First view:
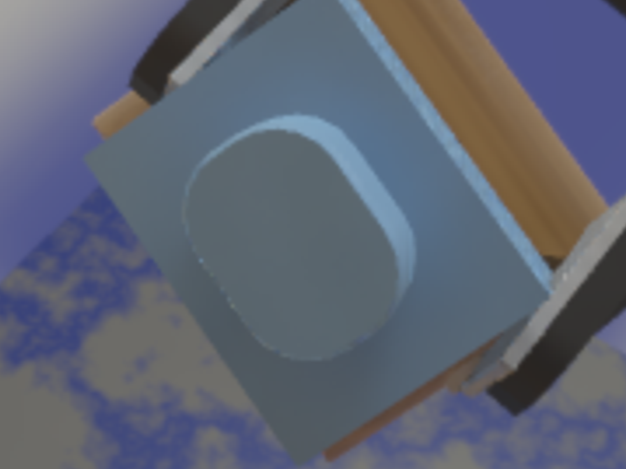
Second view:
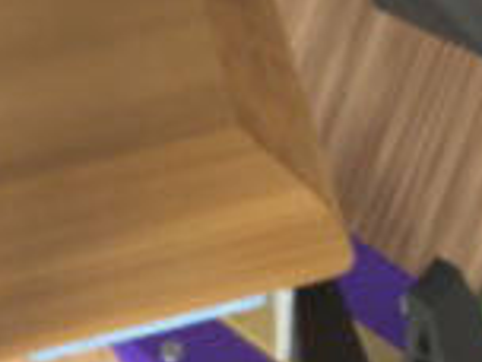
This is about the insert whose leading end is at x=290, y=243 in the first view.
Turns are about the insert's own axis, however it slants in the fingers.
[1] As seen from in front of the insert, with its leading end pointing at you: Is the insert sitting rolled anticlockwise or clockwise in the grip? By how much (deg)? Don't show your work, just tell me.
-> clockwise, 15°
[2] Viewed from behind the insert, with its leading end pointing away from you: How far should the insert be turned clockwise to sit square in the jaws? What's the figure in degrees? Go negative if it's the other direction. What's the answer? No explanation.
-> 15
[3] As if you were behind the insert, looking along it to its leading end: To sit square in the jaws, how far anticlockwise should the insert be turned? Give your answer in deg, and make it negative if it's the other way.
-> -15
